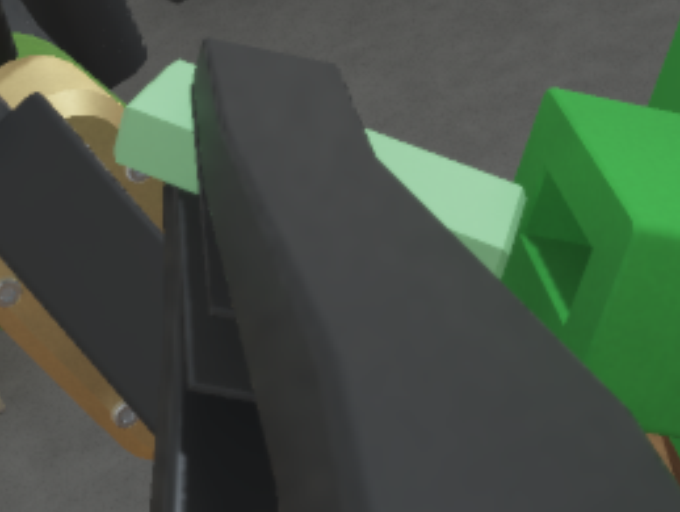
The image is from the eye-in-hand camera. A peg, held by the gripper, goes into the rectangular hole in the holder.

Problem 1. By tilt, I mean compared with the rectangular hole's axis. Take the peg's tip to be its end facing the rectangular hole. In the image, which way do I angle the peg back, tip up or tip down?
Tip up
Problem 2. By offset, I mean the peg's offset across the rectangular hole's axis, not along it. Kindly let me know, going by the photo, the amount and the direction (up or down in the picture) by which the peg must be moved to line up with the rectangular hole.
Up, 1.4 mm
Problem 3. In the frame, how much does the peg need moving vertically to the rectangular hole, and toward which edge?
1.4 mm, toward the top edge
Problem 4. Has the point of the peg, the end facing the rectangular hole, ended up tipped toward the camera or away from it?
Toward the camera
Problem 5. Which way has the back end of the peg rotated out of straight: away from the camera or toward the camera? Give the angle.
Away from the camera, 20°
